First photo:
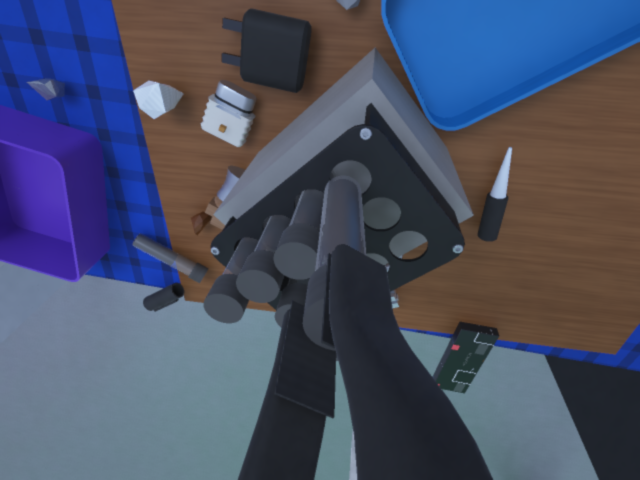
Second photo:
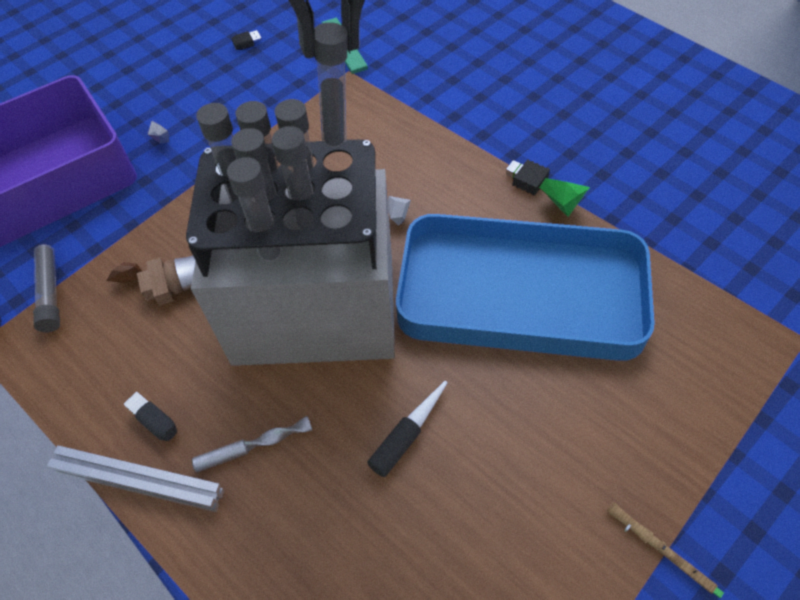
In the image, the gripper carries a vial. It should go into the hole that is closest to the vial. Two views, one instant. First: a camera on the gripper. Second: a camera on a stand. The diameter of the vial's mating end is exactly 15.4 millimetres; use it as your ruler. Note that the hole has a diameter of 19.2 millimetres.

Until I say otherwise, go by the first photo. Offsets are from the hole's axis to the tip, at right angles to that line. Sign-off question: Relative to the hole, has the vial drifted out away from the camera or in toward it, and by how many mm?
In toward the camera, 1 mm
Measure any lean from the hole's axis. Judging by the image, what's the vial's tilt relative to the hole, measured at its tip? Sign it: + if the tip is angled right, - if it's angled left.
-4°
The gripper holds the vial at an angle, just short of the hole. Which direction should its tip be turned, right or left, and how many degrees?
Right, 4 degrees
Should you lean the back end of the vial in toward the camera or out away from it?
away
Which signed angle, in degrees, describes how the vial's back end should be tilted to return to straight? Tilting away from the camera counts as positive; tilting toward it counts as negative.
+3°
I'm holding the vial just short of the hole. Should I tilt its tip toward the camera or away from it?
Toward the camera.
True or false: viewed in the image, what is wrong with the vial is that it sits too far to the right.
False
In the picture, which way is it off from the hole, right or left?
left
